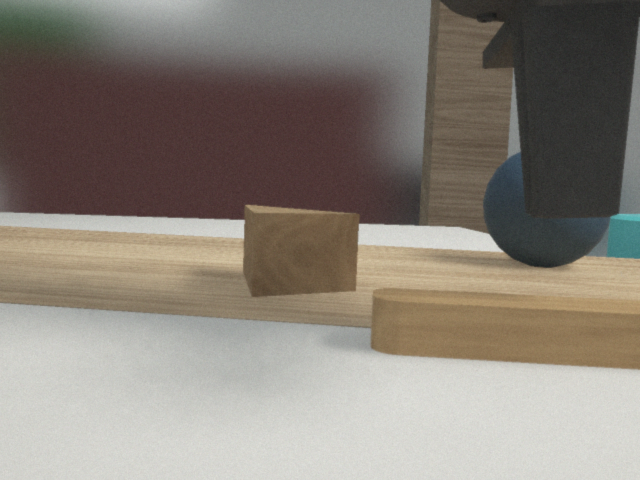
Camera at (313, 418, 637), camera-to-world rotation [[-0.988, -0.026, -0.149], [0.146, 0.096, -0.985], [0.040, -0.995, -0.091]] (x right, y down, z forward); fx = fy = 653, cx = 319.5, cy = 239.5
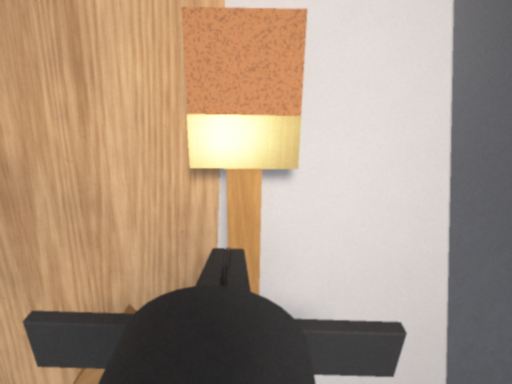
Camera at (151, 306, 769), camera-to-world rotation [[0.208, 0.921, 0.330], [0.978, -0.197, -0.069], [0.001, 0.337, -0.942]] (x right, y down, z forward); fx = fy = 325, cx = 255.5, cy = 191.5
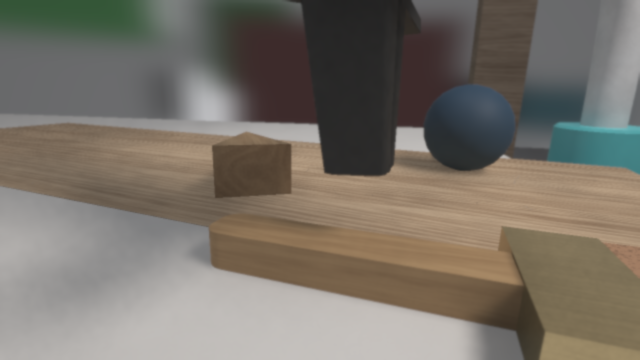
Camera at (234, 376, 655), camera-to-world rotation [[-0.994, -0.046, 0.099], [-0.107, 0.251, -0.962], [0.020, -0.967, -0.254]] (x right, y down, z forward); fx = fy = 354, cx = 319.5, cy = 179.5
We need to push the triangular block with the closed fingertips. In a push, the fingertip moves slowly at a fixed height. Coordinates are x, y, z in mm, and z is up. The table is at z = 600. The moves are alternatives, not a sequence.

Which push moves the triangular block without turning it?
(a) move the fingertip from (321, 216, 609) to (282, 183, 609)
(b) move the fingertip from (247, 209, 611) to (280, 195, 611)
(b)

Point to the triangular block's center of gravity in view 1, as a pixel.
(283, 247)

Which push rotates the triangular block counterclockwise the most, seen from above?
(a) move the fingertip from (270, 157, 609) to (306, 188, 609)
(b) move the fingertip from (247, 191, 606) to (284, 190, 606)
(a)
